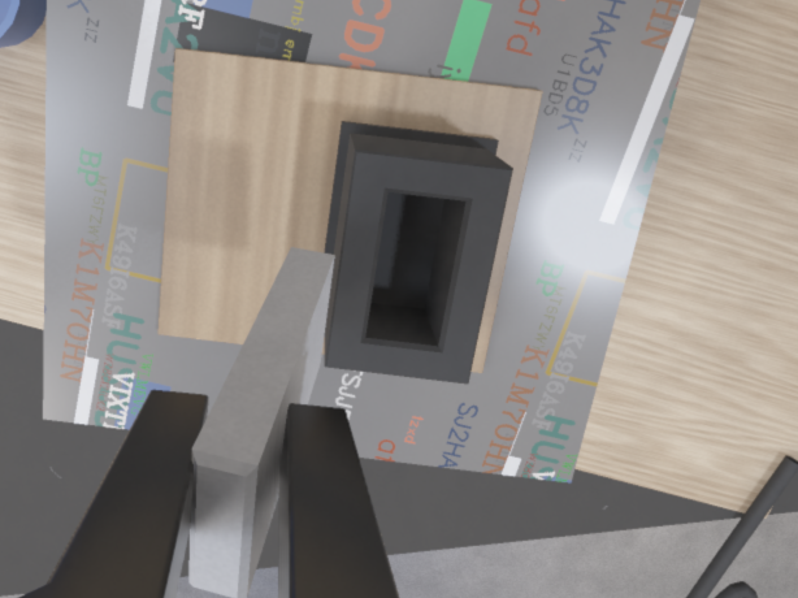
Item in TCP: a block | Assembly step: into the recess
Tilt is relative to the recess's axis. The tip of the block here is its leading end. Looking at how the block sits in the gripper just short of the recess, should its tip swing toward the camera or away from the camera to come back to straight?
Its tip should swing 8° away from the camera.
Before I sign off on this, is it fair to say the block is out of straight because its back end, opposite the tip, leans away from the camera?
Yes
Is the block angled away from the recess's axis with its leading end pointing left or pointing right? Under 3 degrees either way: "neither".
Right
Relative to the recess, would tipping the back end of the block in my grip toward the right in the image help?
Yes
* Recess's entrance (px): (414, 273)
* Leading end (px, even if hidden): (307, 304)
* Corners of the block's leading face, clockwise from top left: (297, 250), (329, 256), (316, 354), (287, 348)
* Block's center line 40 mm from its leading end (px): (239, 481)
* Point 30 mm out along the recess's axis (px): (442, 343)
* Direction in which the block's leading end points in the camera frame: [0.23, -0.45, 0.86]
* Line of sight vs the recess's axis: 21 degrees
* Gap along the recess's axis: 12.4 mm
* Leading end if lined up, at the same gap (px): (424, 298)
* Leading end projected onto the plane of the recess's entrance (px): (308, 279)
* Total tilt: 15 degrees
